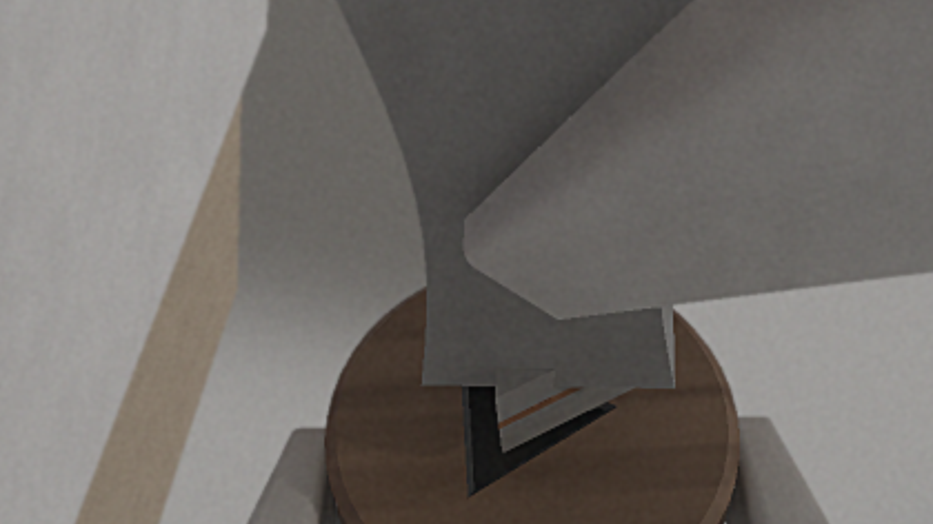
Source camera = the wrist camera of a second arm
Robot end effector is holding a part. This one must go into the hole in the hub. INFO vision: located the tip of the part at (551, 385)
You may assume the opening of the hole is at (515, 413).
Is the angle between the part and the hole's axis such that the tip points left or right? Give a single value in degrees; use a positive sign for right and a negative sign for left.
2

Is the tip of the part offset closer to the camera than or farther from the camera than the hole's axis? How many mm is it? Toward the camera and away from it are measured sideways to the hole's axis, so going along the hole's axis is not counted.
farther, 1 mm

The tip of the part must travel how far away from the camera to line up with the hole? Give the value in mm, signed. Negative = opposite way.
-1

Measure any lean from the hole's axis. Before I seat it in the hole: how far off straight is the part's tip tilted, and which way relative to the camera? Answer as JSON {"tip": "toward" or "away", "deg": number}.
{"tip": "away", "deg": 3}

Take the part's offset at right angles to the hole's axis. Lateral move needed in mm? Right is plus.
-4 mm

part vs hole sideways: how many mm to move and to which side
4 mm, left

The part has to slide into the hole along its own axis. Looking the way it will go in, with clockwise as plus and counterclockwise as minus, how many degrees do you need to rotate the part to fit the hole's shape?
-6°

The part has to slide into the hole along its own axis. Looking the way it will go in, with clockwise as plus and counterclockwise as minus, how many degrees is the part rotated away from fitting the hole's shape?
+6°

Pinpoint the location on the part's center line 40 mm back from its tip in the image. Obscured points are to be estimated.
(536, 114)

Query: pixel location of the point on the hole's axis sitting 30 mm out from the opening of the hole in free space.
(509, 224)

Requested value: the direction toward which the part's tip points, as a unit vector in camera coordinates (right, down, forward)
[0.05, 0.52, 0.85]

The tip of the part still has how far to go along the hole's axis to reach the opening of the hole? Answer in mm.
3 mm

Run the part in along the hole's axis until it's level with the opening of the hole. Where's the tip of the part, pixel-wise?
(551, 403)

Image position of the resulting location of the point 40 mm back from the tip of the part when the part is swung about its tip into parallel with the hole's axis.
(554, 95)
